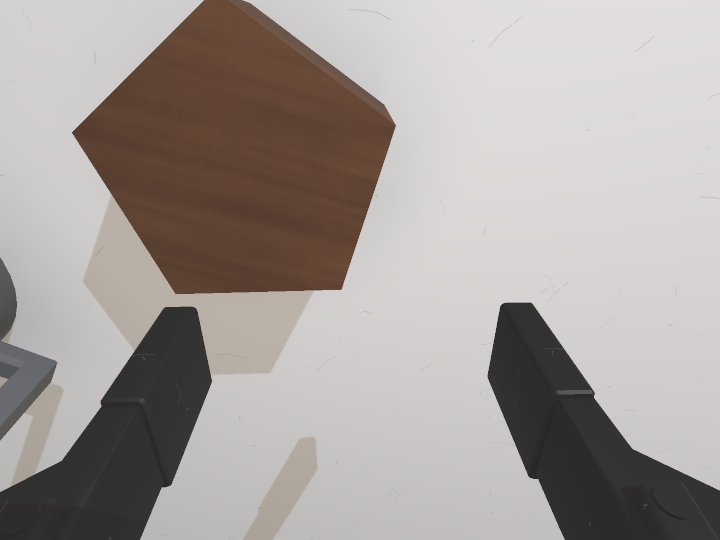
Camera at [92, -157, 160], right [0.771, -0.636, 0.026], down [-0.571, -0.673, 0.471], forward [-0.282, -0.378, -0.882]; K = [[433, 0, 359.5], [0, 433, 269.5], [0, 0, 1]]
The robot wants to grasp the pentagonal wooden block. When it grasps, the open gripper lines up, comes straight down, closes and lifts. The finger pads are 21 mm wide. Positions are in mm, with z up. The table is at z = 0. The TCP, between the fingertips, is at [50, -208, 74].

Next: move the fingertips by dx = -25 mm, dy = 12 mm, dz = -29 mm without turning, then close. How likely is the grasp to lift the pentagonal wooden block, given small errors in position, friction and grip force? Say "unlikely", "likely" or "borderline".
unlikely

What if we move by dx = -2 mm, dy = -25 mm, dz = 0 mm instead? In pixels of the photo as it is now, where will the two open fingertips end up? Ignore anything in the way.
[272, 407] and [533, 403]

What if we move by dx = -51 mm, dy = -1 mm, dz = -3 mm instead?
[91, 433] and [340, 428]
